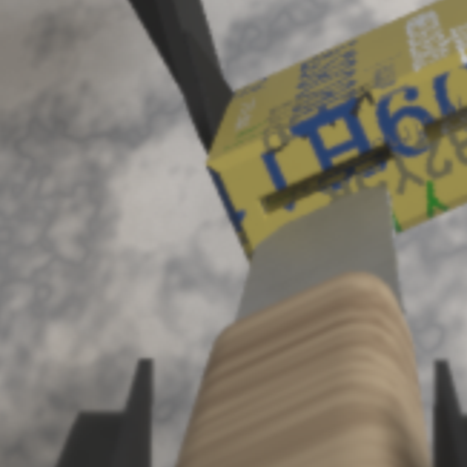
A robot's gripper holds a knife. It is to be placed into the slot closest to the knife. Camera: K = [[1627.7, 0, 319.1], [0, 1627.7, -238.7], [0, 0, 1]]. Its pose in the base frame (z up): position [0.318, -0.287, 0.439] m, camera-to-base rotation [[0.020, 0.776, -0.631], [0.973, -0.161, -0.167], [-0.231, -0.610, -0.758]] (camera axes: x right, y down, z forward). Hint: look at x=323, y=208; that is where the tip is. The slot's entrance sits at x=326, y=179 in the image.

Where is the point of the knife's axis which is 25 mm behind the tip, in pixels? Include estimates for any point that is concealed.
x=320, y=248

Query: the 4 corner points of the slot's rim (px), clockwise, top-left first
x=258, y=199, x=386, y=143, x=393, y=159, x=265, y=215

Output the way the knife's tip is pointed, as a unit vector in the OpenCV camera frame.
[0.02, 0.09, 1.00]

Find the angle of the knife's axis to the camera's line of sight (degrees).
10

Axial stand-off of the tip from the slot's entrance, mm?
Hard to tell when looking along the axis: roughly 2 to 27 mm. A look from the side would help.

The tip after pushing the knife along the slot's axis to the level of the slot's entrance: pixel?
x=325, y=182

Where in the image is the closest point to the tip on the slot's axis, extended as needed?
x=324, y=205

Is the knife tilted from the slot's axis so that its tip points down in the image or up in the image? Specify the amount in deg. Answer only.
4° down

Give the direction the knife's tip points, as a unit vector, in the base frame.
[-0.56, -0.16, -0.81]

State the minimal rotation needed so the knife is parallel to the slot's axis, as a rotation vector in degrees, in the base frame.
[0, 4, -1]
